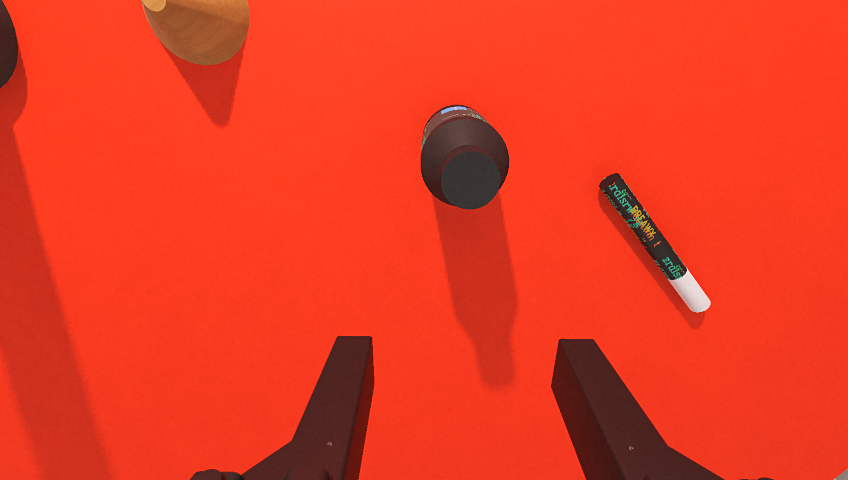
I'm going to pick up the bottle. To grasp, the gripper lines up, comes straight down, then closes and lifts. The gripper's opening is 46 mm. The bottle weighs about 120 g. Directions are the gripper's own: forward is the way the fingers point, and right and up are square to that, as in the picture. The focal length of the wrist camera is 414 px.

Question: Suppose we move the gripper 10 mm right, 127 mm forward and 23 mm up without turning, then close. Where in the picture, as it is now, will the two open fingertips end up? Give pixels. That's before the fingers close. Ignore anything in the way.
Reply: [421, 161] and [510, 162]

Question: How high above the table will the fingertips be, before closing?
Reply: 92 mm

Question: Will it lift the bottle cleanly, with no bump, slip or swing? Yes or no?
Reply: Yes

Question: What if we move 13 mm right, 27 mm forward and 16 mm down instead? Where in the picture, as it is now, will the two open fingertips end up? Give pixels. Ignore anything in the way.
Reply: [423, 346] and [563, 348]

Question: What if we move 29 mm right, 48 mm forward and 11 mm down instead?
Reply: [468, 301] and [592, 302]

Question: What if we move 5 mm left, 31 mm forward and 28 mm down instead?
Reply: [374, 366] and [505, 368]

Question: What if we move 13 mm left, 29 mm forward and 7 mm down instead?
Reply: [346, 319] and [487, 321]
